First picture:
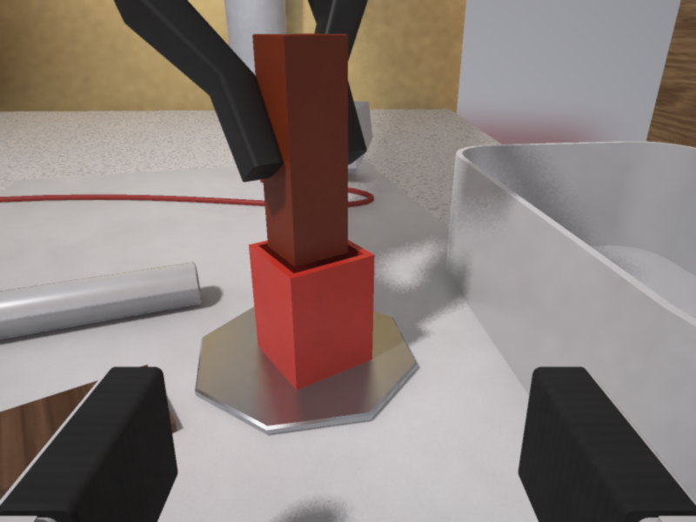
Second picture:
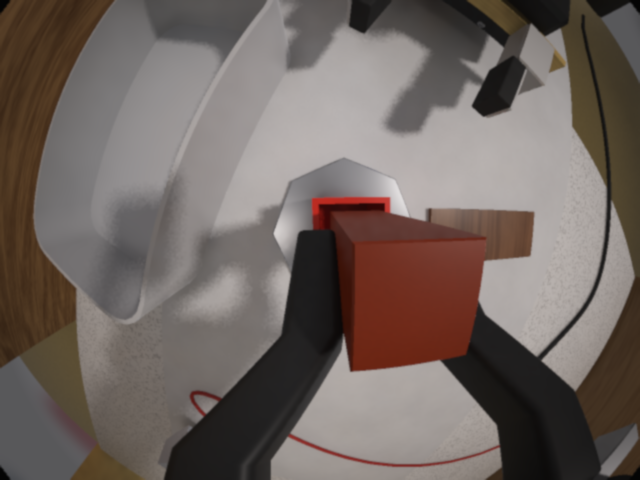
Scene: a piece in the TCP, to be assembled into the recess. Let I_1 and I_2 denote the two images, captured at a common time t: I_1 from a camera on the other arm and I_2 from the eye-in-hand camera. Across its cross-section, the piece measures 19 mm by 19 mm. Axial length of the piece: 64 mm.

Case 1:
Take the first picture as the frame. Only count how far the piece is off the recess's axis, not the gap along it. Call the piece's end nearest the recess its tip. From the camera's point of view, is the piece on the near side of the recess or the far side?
The near side.
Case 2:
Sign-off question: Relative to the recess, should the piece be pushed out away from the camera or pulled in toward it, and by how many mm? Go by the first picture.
Out away from the camera, 1 mm
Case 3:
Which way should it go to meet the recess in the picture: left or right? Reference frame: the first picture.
Right
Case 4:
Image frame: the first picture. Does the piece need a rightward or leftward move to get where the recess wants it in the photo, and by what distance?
Rightward, 1 mm
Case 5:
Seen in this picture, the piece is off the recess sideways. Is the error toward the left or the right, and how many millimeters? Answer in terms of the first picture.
Toward the left, 1 mm
